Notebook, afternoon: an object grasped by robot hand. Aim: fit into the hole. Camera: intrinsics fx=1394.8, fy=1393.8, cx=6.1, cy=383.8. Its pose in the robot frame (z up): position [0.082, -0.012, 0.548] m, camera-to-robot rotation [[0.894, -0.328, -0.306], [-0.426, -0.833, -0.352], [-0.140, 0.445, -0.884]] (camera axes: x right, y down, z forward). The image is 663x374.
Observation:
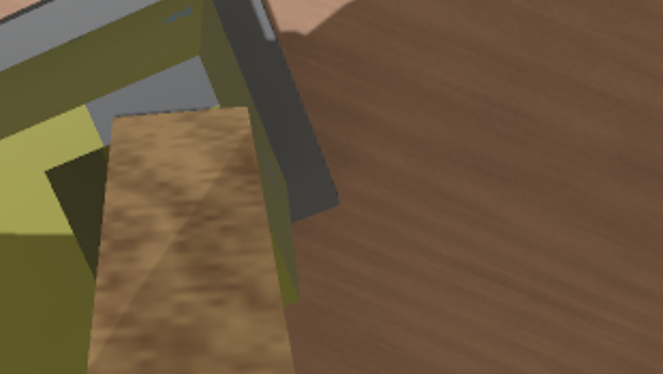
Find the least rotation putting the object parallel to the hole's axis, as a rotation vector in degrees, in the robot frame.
[-2, -1, 0]
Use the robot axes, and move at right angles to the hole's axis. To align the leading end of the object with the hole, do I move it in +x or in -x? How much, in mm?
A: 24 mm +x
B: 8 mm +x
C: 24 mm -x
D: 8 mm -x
D
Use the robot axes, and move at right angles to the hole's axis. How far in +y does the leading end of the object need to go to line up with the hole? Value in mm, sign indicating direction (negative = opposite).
-2
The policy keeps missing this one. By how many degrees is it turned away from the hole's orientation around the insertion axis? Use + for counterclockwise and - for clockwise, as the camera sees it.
-19°
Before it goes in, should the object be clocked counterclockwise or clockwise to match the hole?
counterclockwise
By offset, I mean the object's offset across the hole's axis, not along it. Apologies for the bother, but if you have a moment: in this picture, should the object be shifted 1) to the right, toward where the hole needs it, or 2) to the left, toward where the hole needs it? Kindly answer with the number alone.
2
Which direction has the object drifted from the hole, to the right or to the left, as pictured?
It has drifted to the right.
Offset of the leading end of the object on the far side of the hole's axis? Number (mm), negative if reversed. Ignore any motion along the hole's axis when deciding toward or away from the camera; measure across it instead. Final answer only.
-6
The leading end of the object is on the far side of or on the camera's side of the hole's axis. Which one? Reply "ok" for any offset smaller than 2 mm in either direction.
camera's side
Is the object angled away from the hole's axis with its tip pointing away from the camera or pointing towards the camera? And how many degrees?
towards, 1 deg
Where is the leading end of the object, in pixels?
x=183, y=175
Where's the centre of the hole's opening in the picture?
x=137, y=207
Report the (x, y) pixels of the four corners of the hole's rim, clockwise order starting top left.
x=44, y=171, x=175, y=116, x=229, y=243, x=101, y=292
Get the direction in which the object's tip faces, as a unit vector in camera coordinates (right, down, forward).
[0.10, -0.47, 0.88]
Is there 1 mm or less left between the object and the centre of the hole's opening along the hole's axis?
yes
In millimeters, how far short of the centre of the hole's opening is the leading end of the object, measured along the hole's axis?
1 mm
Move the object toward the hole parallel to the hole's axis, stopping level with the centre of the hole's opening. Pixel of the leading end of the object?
x=183, y=173
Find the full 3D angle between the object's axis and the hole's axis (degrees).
3 deg
